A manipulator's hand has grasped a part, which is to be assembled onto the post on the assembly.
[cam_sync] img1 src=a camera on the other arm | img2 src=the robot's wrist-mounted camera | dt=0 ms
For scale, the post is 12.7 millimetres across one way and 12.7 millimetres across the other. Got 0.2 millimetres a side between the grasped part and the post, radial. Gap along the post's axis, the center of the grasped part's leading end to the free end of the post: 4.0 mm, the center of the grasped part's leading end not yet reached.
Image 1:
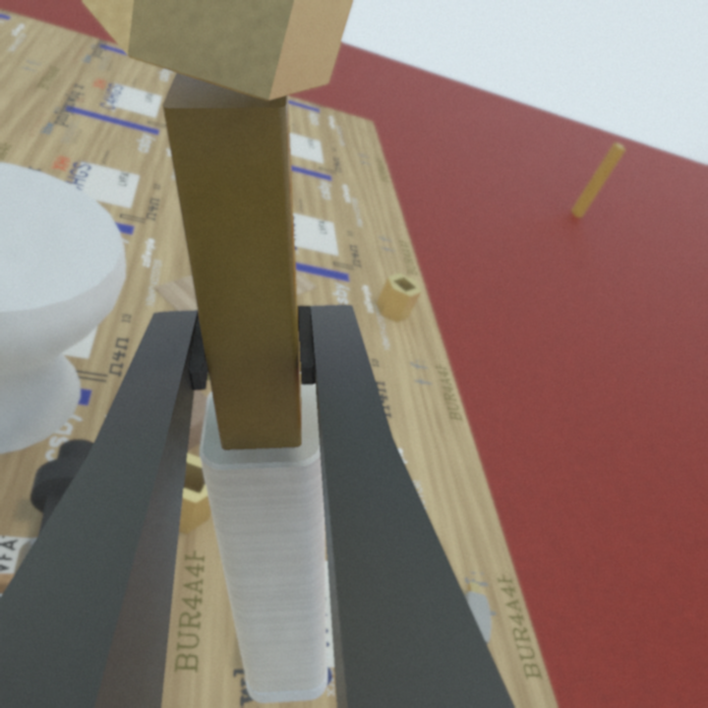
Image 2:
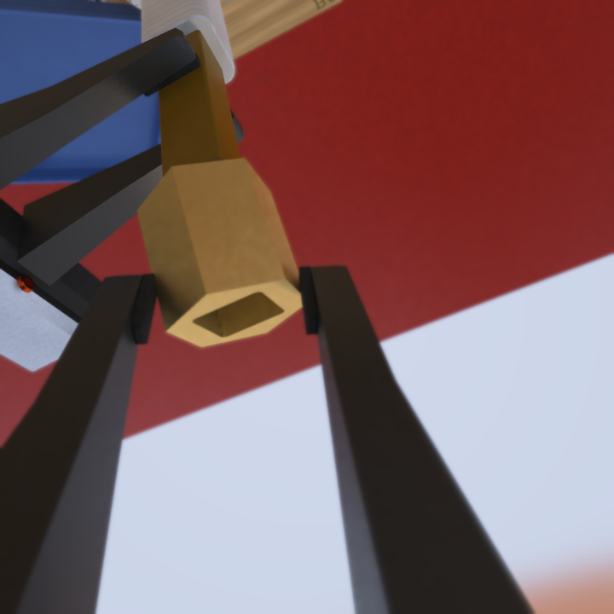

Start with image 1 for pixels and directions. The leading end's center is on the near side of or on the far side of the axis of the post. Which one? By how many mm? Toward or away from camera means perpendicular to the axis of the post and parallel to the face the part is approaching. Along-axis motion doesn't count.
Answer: far side, 0.5 mm

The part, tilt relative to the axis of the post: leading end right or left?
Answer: left

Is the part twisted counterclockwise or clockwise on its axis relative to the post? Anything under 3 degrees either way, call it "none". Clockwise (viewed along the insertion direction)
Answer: none
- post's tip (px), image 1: (228, 87)
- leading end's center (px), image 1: (211, 47)
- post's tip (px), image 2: (206, 192)
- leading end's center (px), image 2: (205, 199)
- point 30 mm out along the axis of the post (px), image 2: (221, 307)
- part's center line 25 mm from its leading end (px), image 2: (240, 315)
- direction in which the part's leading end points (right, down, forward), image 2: [-0.30, -0.88, 0.36]
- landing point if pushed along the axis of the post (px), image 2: (204, 186)
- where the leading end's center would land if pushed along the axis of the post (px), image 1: (215, 86)

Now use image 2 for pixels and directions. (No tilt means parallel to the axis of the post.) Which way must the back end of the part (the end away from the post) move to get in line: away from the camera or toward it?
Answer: Toward it

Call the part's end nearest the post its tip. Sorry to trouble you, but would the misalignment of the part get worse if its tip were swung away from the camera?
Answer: No
